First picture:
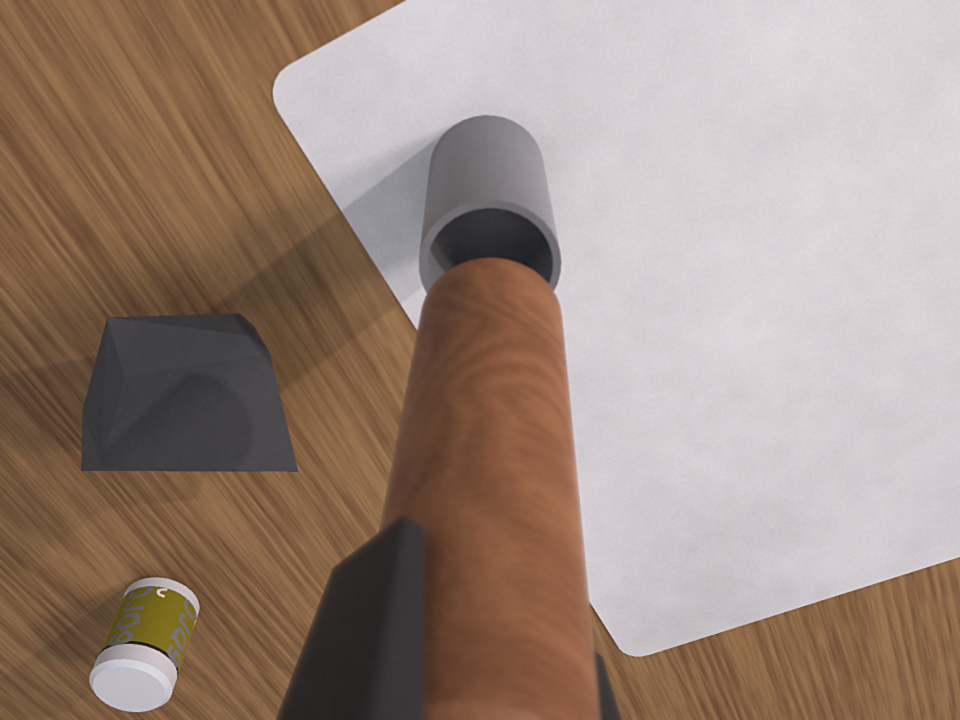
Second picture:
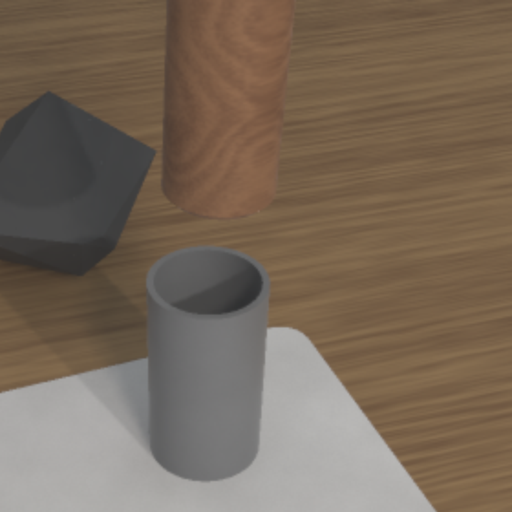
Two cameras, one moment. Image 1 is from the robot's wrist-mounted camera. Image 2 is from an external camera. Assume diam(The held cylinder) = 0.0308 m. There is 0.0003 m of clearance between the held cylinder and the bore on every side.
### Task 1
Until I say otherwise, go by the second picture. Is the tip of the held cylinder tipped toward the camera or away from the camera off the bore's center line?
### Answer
Toward
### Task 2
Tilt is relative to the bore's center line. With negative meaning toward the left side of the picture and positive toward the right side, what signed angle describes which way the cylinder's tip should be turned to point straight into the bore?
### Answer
+2°
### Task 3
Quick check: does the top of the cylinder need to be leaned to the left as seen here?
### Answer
Yes.
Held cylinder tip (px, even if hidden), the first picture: (491, 318)
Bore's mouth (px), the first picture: (490, 266)
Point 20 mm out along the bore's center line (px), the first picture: (491, 306)
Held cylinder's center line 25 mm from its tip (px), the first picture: (488, 379)
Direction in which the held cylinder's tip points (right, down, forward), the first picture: [0.04, -0.52, 0.85]
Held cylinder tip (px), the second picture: (218, 194)
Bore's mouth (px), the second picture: (208, 281)
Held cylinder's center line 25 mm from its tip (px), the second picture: (224, 107)
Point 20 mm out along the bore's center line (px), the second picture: (209, 221)
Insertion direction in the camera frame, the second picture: [-0.03, 0.72, 0.69]
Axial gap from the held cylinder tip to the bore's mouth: 0.0288 m
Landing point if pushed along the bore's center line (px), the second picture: (215, 281)
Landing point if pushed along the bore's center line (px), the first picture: (489, 258)
